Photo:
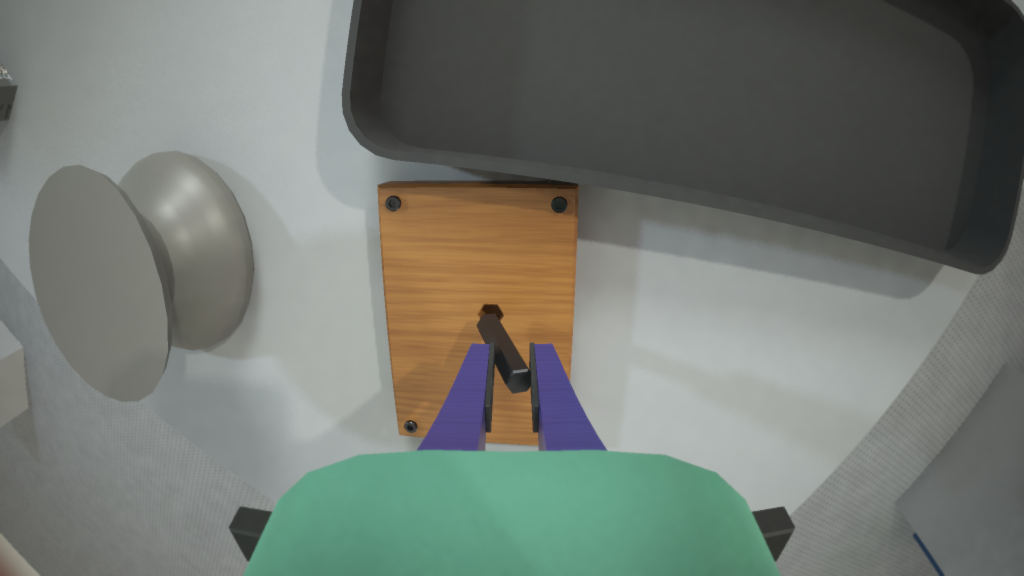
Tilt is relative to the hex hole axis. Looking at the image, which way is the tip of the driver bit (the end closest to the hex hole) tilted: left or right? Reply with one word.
left
